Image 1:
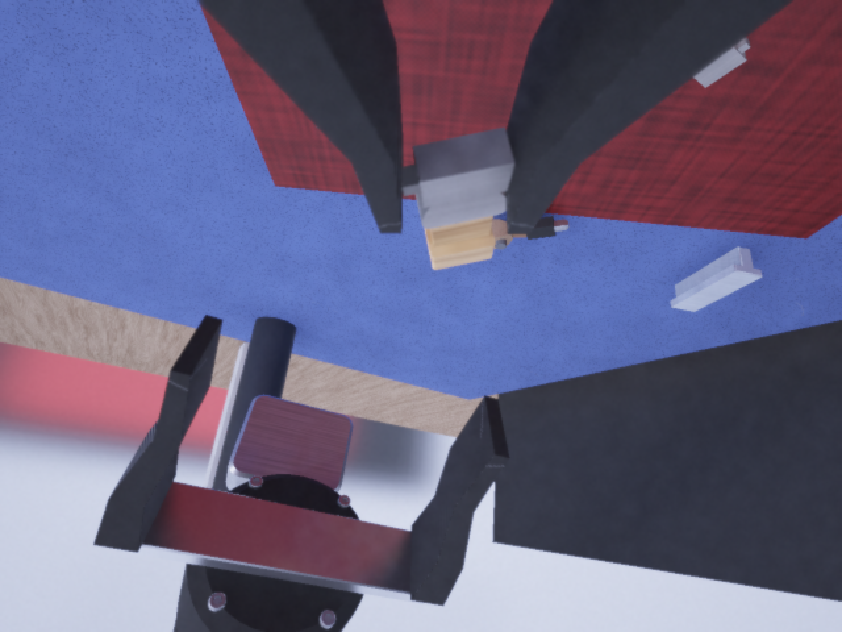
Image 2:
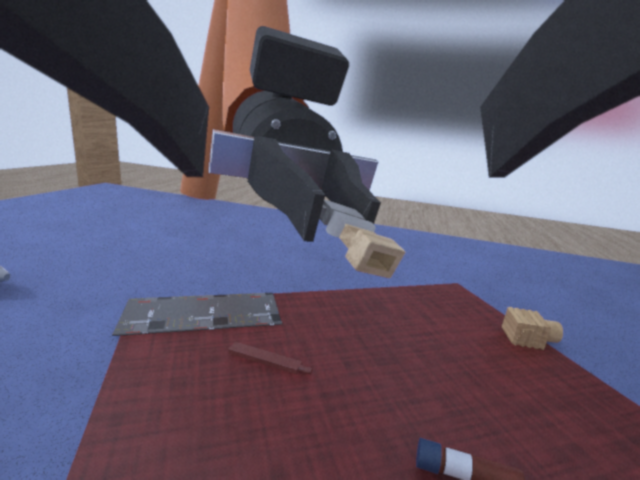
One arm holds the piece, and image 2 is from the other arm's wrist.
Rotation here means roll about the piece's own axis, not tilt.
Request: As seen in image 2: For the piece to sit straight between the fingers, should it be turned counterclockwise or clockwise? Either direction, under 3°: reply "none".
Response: counterclockwise
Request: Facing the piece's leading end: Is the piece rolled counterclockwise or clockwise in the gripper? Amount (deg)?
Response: clockwise, 11°
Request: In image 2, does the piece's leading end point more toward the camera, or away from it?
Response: toward
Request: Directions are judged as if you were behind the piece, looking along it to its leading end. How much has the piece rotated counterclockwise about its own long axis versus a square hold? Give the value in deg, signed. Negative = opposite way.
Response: 11
